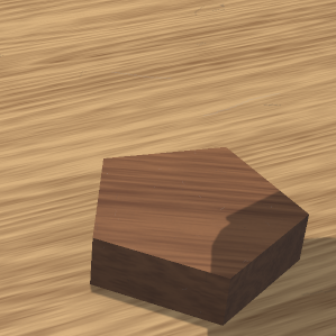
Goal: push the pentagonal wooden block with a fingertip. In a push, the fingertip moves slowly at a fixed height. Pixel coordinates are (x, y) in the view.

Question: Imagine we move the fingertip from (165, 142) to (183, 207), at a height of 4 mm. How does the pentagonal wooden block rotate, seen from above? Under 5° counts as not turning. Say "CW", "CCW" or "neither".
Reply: neither
